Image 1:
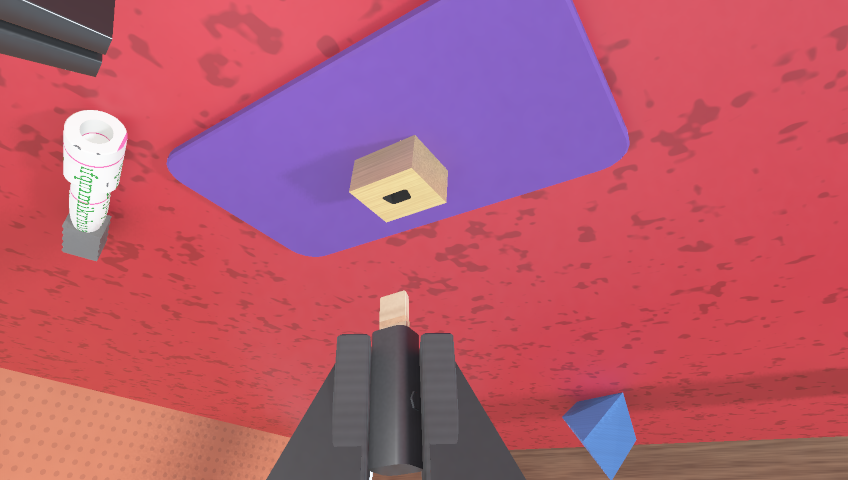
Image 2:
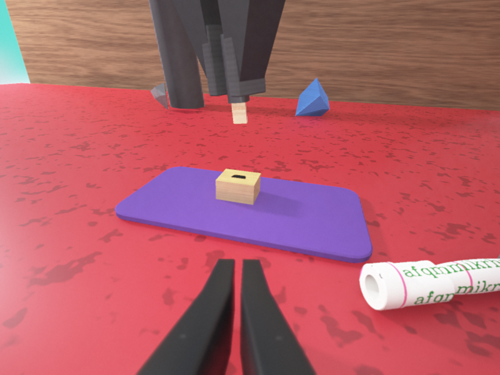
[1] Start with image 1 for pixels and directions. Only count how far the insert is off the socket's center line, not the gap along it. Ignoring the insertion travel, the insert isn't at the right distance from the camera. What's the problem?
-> It's too far from the camera.
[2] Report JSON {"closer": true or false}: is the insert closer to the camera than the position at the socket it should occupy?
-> {"closer": false}
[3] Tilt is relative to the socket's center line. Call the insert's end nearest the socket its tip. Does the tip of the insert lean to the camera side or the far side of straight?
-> It leans to the far side, by 5°.
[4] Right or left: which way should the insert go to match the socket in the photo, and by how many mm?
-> Left, 2.3 mm
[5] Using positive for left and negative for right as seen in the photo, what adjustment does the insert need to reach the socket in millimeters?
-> +2.3 mm
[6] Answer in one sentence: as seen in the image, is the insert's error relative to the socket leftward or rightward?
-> Its error is rightward.
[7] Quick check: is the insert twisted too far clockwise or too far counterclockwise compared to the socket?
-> clockwise
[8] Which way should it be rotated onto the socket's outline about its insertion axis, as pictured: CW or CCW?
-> CCW
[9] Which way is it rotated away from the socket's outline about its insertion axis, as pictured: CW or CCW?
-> CW
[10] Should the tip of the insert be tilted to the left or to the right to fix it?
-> The tip should be tilted to the right.
